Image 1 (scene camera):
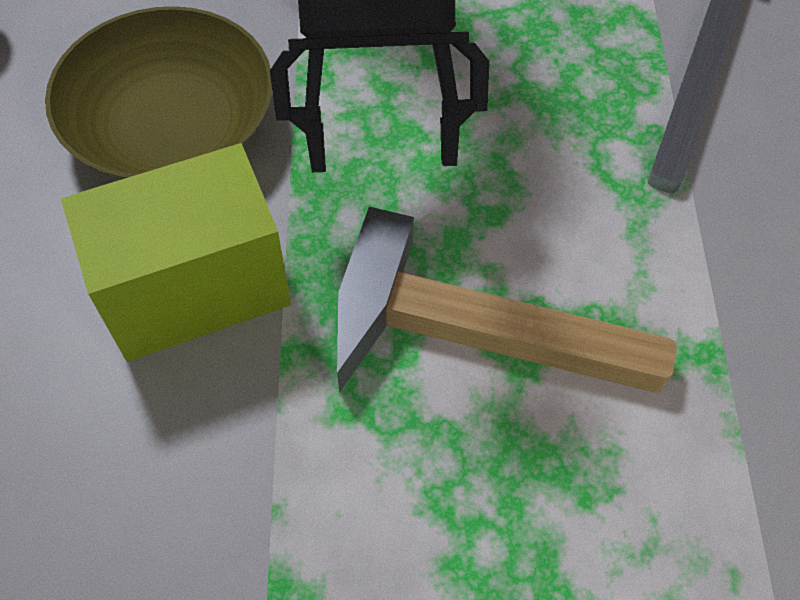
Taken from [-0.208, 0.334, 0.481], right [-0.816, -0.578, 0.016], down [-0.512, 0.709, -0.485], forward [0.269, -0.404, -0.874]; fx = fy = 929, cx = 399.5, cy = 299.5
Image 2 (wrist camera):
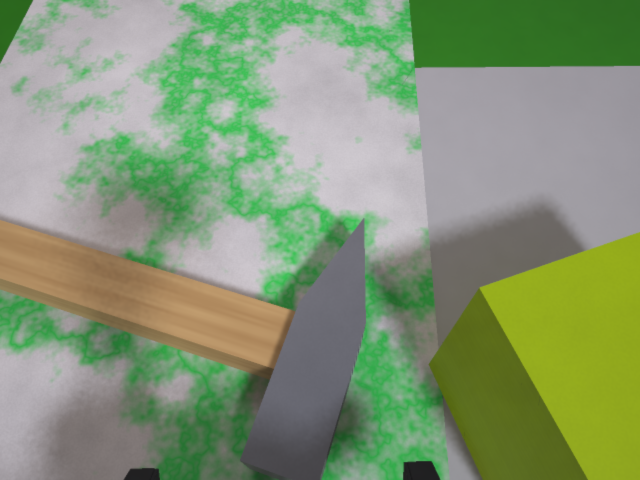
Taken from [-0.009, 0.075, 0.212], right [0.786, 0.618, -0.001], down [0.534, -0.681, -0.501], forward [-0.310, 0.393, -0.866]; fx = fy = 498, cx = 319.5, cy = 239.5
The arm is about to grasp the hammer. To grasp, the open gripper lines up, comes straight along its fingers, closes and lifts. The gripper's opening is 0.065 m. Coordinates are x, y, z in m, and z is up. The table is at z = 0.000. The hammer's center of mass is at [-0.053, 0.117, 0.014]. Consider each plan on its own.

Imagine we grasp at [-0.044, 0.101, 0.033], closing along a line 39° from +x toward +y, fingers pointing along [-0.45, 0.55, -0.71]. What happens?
The fingers miss it, and close on air.

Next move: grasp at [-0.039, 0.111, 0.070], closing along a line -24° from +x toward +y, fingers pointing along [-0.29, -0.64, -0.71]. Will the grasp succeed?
No.
